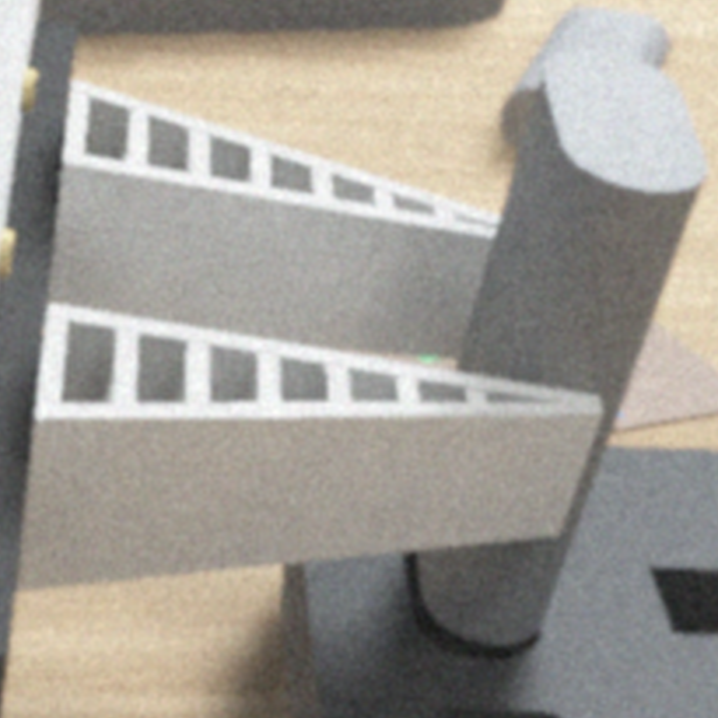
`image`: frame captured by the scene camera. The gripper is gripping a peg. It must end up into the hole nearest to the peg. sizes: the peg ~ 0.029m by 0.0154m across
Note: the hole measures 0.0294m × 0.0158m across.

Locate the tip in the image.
[477, 561]
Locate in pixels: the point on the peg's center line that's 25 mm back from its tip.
[527, 408]
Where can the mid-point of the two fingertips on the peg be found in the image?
[559, 380]
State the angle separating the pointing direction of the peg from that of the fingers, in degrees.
90.0°
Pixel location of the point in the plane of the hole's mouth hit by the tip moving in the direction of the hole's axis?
[473, 587]
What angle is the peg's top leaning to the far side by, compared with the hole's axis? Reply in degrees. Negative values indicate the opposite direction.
-8.0
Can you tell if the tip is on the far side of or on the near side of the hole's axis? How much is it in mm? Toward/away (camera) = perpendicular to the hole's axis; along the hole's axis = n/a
far side, 0.9 mm
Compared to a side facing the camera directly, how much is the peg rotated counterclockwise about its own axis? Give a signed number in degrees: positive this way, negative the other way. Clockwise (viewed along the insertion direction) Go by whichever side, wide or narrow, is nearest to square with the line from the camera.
17.8
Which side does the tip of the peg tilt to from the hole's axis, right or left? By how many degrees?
left, 7.4°
